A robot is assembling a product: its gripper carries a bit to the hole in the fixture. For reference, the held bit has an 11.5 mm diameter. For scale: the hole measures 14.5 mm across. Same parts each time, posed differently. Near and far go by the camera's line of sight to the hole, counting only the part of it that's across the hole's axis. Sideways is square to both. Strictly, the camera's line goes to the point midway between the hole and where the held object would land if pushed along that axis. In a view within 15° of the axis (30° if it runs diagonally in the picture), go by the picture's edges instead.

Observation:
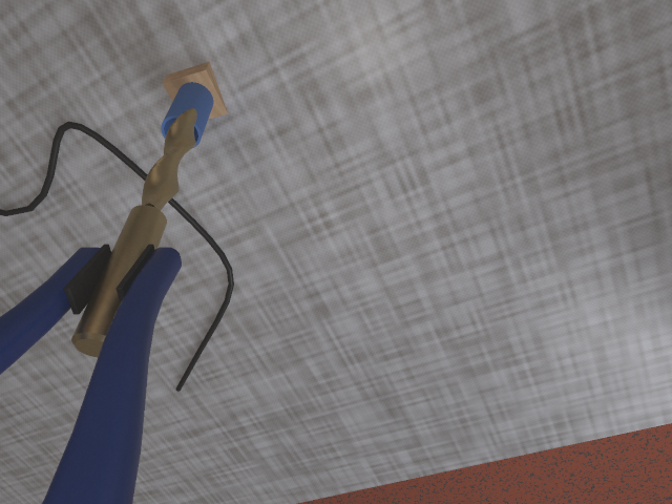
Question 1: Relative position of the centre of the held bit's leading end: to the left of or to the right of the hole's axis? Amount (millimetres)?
1.0 mm right
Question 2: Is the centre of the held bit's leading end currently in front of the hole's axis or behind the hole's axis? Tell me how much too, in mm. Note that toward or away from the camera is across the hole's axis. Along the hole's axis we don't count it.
9.1 mm in front
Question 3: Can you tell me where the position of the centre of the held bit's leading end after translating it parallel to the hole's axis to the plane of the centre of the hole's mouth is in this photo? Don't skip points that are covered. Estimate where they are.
(190, 118)
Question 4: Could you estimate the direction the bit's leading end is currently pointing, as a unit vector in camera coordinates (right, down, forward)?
[0.00, -0.74, 0.67]

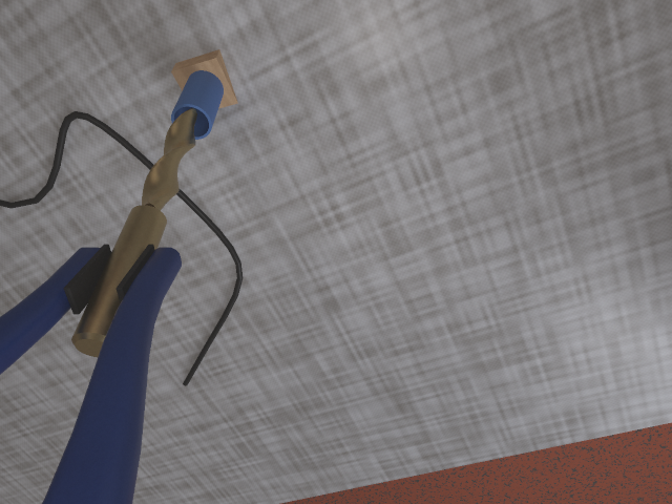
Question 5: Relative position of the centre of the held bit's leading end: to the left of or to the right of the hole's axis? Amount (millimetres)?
1.1 mm left
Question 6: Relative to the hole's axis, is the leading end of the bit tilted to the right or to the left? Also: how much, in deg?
0.0°
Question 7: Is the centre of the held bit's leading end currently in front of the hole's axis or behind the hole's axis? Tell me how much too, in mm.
1.2 mm in front
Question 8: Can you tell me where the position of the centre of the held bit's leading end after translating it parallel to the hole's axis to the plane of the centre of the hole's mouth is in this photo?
(189, 119)
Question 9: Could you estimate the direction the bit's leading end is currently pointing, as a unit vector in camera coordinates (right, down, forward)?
[0.00, -0.74, 0.67]

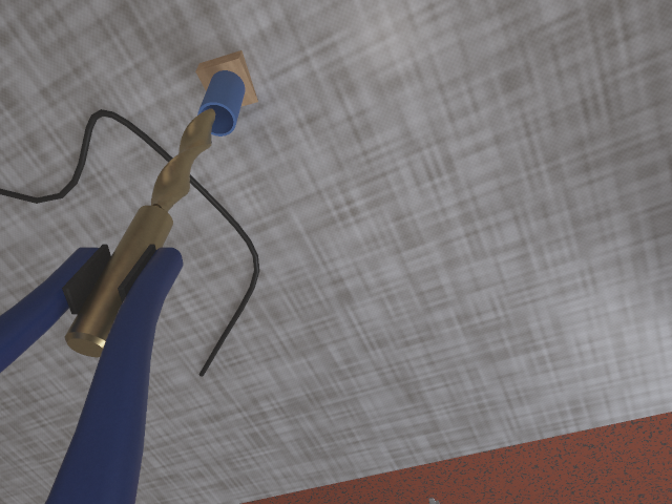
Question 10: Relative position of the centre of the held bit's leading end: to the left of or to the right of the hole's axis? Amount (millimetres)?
3.5 mm left
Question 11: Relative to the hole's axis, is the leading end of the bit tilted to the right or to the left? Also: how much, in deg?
4.6° right
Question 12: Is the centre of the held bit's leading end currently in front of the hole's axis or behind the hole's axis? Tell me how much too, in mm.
4.7 mm in front
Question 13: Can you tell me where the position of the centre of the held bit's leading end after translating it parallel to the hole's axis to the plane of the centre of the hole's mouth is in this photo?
(212, 107)
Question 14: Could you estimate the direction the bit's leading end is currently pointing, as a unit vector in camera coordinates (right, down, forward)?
[0.09, -0.74, 0.67]

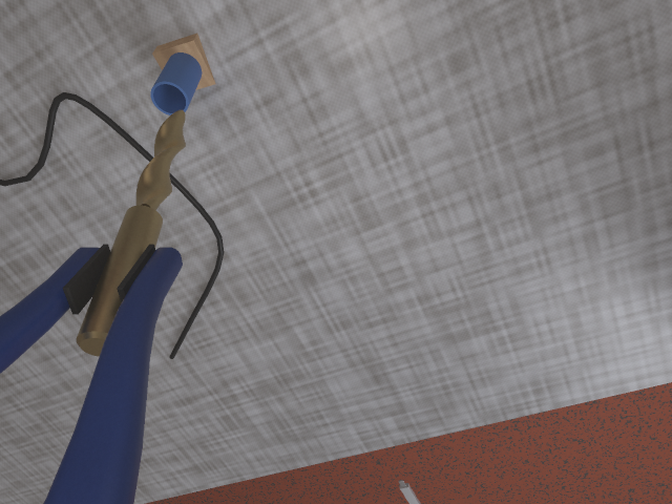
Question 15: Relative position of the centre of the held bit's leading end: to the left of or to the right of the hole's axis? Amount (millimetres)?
6.7 mm right
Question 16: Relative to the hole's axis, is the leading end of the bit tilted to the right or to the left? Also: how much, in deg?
2.5° left
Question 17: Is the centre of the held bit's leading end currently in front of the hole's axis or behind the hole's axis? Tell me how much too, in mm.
6.6 mm in front
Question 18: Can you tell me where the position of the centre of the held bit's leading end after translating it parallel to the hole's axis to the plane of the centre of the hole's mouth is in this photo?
(189, 96)
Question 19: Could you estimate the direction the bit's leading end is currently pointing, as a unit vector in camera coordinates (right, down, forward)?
[-0.06, -0.73, 0.68]

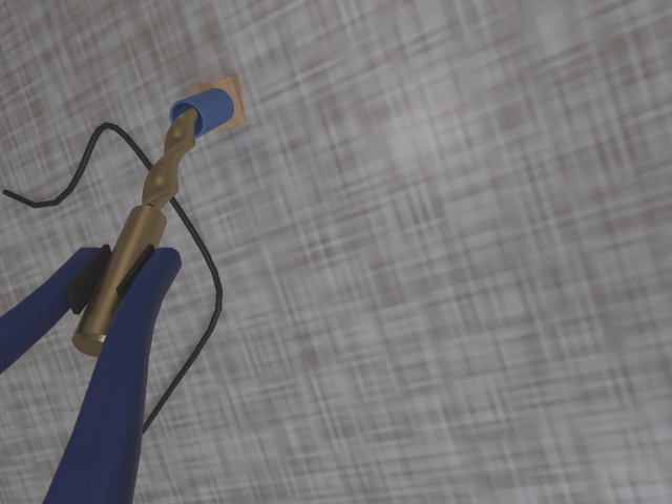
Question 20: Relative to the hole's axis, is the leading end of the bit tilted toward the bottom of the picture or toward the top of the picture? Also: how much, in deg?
21.2° up
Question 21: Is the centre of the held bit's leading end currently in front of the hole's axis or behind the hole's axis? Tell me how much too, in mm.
4.8 mm in front
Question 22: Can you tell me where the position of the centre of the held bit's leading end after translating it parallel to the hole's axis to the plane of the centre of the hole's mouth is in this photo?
(196, 116)
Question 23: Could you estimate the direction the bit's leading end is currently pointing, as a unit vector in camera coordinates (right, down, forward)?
[0.00, -0.74, 0.67]

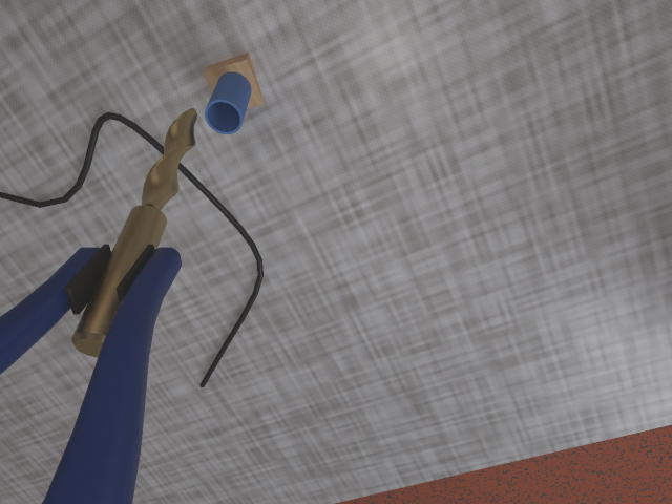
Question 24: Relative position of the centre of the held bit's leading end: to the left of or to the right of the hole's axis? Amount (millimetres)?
12.5 mm left
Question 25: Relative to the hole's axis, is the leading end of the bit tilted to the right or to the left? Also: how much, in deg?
1.6° left
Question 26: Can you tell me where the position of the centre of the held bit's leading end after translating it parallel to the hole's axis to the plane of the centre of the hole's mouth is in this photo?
(195, 107)
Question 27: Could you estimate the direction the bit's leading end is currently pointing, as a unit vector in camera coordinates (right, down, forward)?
[0.00, -0.74, 0.67]

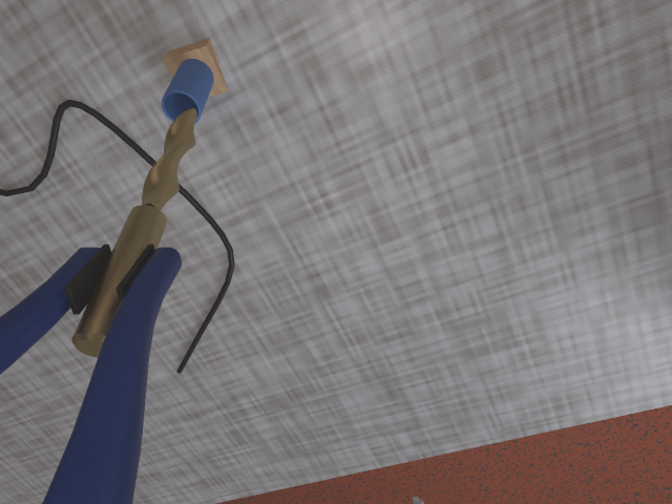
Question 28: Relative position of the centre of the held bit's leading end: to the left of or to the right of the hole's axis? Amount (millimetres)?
4.6 mm right
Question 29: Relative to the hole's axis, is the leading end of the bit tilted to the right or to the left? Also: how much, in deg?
0.0°
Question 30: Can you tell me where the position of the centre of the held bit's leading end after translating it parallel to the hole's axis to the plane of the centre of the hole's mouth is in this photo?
(193, 108)
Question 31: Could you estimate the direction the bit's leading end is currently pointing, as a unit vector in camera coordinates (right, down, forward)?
[0.00, -0.74, 0.67]
